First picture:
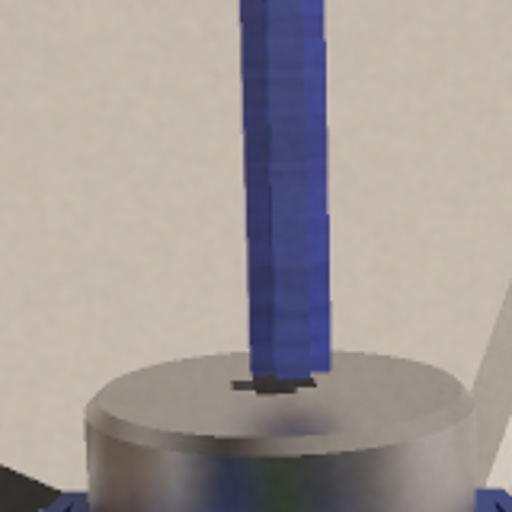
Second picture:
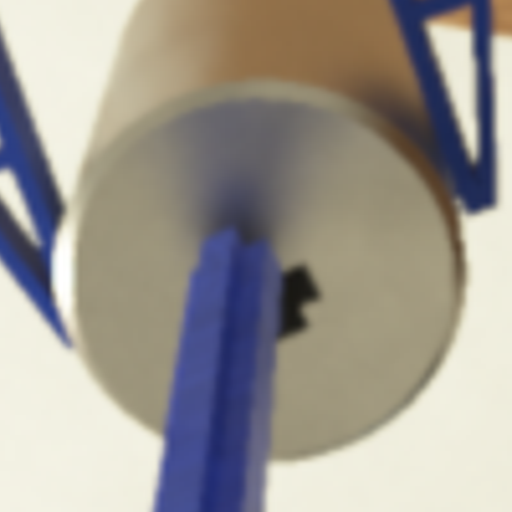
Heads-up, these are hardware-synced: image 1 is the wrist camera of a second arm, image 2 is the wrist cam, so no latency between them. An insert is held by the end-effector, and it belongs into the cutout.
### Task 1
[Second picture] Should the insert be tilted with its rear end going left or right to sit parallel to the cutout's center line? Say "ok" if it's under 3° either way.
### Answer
ok
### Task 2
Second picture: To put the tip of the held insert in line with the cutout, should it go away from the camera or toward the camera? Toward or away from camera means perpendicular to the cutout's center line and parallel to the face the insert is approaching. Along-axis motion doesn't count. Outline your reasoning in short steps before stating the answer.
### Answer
The second picture: leading end at [236, 268], cutout at [272, 298]
The first picture: leading end at [290, 370], cutout at [273, 384]
Let g be the gap along the axis, d the offset away from the second picture's camera, and s the offset to the right in the second picture
s ≈ -3.5 mm
In the second picture it looks -2.5 mm out along the axis: 0.36 g + 0.93 d + 0.02 s = -2.5
In the first picture it looks 1.3 mm out along the axis: 0.97 g + 0.21 d + 0.1 s = 1.3
Solving: g = 2.5 mm, d = -3.6 mm
So: away
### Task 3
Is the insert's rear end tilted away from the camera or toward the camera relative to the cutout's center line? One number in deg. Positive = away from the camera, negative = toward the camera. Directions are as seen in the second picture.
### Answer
0
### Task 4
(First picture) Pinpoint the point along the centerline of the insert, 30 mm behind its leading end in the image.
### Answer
[282, 53]
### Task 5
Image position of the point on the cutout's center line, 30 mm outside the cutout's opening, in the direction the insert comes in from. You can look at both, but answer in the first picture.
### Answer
[265, 78]
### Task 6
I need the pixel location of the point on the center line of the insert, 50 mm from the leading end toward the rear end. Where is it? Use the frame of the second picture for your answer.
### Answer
[208, 506]
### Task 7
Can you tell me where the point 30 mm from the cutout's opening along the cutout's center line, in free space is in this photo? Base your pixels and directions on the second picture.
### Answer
[264, 431]
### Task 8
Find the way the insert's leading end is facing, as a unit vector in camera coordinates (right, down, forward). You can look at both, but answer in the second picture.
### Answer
[0.09, -0.38, 0.92]
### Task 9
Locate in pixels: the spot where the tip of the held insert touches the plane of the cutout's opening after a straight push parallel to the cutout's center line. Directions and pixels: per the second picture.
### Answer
[237, 258]
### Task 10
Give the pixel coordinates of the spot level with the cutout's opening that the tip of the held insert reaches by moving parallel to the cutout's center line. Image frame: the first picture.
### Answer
[290, 395]
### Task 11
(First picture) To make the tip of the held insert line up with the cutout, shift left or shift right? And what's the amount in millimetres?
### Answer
left, 1.6 mm
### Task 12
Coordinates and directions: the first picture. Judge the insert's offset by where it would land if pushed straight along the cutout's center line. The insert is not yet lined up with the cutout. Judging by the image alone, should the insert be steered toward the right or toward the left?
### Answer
Toward the left
